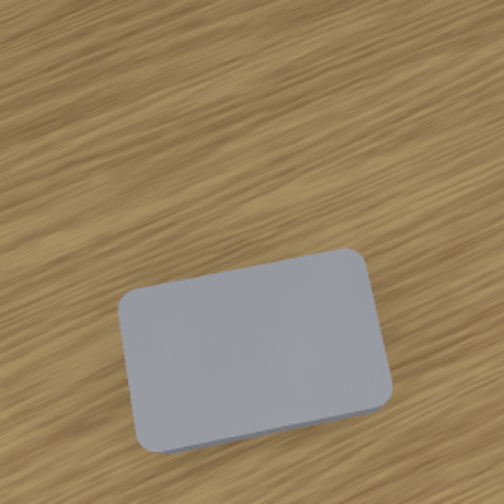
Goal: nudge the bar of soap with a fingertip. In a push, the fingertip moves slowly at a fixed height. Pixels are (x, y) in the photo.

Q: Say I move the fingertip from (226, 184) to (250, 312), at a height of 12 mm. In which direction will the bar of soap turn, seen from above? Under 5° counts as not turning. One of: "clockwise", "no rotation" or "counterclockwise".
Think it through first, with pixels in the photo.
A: In the photo, it goes mostly down.
The center of mass is at (256, 353).
The push's line passes through the center of mass.
Pushing down, through the center of mass, slides it with almost no turn.
Answer: no rotation
